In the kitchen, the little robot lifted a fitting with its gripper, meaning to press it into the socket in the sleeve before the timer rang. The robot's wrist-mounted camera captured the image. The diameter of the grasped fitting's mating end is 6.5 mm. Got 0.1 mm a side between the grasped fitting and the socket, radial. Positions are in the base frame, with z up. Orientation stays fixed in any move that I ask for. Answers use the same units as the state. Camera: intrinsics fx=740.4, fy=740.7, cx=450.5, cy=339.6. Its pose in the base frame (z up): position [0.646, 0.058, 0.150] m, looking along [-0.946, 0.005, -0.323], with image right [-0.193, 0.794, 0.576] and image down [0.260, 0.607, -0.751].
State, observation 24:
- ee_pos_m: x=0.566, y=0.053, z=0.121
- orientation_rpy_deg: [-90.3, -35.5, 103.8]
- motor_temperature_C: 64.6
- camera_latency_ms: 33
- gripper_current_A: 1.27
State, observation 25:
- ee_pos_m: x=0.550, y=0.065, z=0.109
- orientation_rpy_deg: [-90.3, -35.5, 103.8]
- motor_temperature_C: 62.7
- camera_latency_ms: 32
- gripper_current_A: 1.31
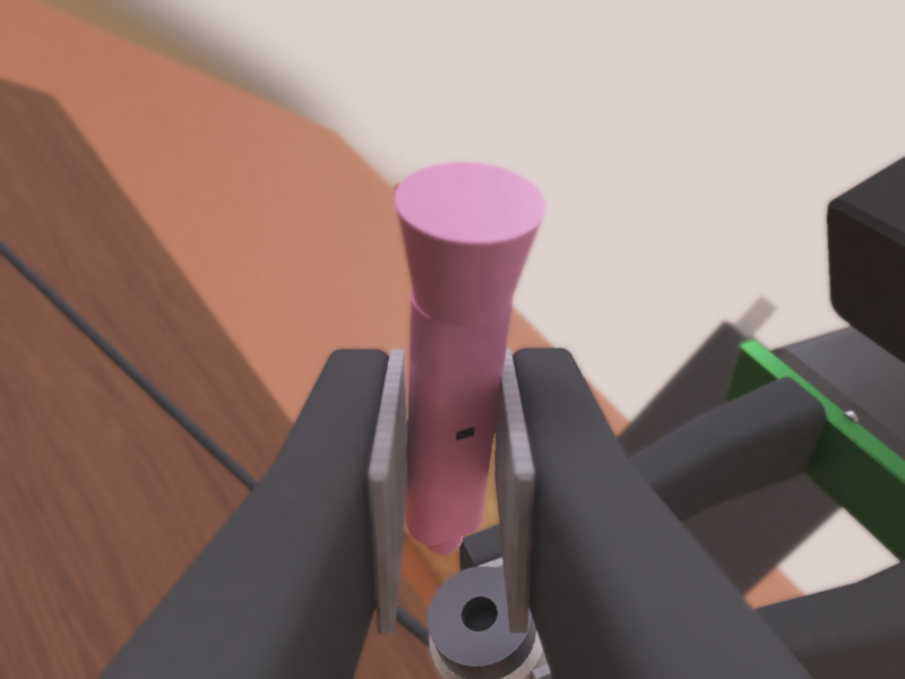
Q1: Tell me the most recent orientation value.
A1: [-90.3, -35.5, 103.8]
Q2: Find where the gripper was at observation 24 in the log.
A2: x=0.566, y=0.053, z=0.121
